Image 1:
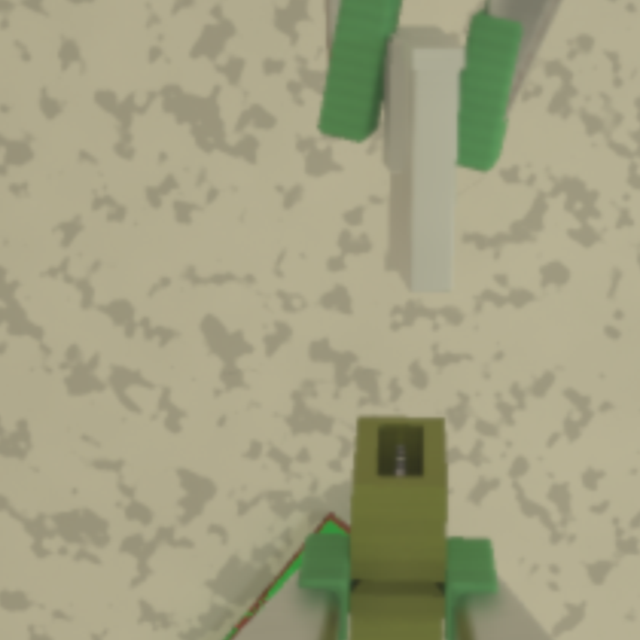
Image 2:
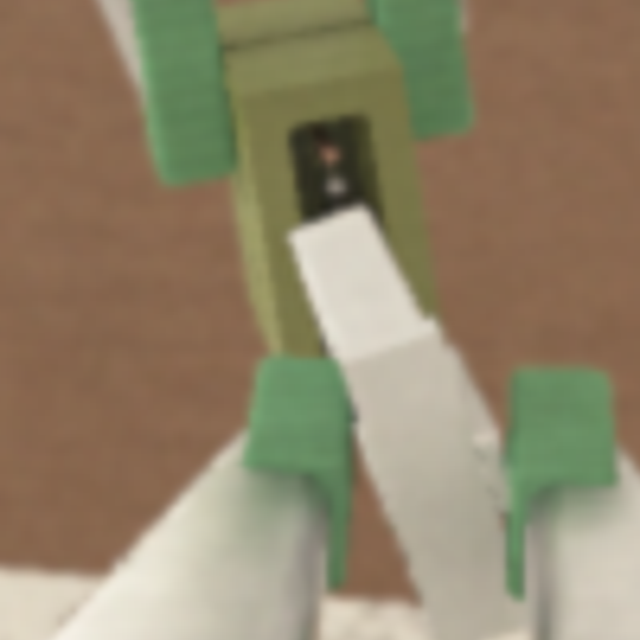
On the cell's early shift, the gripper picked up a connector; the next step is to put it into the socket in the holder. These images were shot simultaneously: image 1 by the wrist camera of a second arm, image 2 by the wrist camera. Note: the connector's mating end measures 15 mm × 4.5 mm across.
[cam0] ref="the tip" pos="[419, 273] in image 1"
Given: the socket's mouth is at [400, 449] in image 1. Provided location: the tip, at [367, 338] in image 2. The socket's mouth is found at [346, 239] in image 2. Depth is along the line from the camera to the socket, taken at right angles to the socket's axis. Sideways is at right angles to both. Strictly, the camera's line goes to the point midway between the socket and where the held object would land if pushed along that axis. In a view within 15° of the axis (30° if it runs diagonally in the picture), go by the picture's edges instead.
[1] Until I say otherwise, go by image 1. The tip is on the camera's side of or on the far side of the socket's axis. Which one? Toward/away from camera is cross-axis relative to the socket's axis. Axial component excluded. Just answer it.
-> Camera's side
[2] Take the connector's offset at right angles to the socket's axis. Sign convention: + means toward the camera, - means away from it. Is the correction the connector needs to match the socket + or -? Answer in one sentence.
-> The correction is -.
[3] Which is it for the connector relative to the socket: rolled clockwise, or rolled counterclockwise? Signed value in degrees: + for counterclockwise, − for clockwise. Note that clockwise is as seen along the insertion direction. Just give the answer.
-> 9
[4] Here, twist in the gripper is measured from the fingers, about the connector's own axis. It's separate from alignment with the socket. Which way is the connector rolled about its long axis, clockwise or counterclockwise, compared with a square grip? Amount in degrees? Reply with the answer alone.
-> Counterclockwise, 19°
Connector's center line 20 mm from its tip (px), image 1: [423, 80]
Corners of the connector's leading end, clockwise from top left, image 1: [387, 255], [428, 254], [452, 292], [408, 294]
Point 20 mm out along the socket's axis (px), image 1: [404, 271]
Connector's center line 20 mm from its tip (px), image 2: [425, 465]
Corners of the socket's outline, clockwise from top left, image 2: [285, 126], [368, 111], [405, 350], [324, 366]
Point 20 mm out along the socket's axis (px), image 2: [396, 344]
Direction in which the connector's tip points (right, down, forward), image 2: [-0.13, -0.26, 0.96]
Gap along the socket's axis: 0.020 m
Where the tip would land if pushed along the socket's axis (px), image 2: [320, 234]
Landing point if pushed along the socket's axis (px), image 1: [414, 452]
